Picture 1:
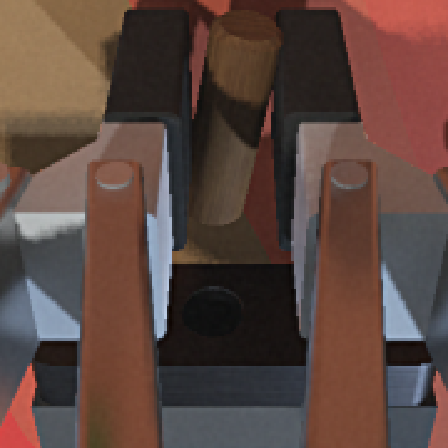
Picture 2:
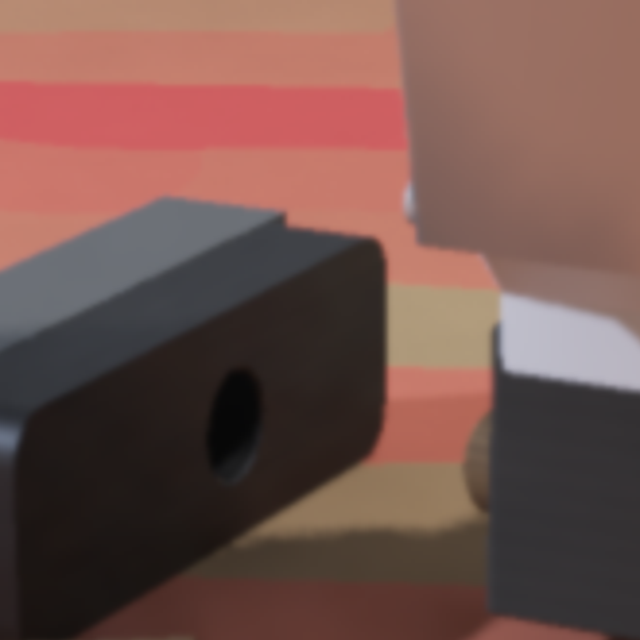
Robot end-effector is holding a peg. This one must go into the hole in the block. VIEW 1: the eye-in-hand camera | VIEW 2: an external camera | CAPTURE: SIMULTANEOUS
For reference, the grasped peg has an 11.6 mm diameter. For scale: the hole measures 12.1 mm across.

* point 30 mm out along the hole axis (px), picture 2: (493, 465)
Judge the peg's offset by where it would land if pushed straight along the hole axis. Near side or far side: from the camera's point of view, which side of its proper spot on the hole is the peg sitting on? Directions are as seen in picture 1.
Near side
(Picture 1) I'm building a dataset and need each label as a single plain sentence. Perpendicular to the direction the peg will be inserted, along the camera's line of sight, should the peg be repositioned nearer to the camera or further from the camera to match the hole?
It should be repositioned further from the camera.
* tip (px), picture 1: (210, 207)
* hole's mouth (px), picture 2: (235, 425)
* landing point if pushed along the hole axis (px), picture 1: (212, 315)
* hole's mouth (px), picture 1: (212, 311)
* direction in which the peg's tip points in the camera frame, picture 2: [-0.78, -0.25, 0.57]
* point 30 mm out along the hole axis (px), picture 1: (210, 200)
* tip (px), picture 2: (487, 454)
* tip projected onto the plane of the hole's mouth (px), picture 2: (235, 415)
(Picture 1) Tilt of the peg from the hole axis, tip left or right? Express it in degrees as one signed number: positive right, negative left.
-10
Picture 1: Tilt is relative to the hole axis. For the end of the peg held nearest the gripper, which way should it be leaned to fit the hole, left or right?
left
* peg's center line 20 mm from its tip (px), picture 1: (228, 119)
